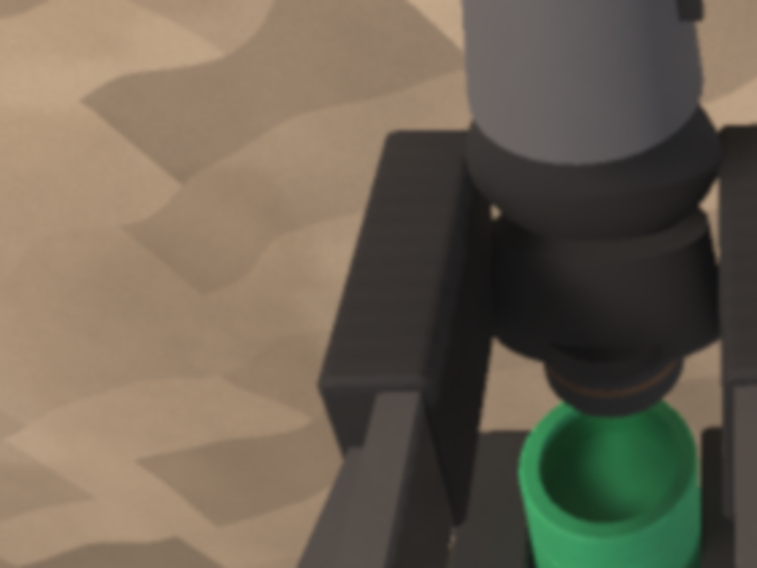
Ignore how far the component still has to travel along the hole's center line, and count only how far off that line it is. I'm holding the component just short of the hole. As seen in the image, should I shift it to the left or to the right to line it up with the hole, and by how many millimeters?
To the left, 1.7 mm
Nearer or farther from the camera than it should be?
farther
